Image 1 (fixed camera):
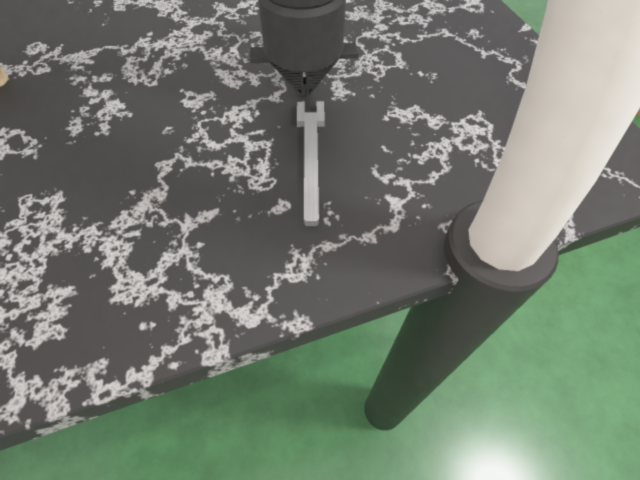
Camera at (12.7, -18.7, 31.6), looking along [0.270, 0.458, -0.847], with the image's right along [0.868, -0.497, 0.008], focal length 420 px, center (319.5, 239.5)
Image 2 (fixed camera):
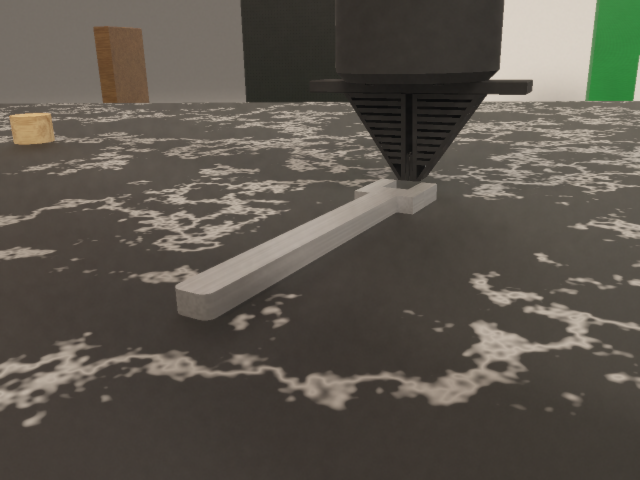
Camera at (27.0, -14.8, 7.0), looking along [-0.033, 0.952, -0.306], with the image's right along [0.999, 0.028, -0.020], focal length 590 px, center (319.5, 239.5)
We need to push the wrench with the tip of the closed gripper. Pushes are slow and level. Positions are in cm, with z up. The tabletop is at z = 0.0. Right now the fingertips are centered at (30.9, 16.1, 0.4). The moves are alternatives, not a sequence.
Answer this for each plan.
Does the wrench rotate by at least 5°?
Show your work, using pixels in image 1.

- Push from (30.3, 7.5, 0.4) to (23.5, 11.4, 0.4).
Center of mass: (311, 152)
Path: (339, 141) to (263, 140)
Looking along the push, its line passes 1.5 cm right of the center of mass.
Pushing on the right turns it counterclockwise.
Answer: Yes.

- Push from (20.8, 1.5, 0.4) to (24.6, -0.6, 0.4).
Center of mass: (311, 152)
Path: (284, 220) to (332, 220)
Looking along the push, its line passes 8.3 cm right of the center of mass.
Pushing on the right turns it counterclockwise.
Answer: Yes.
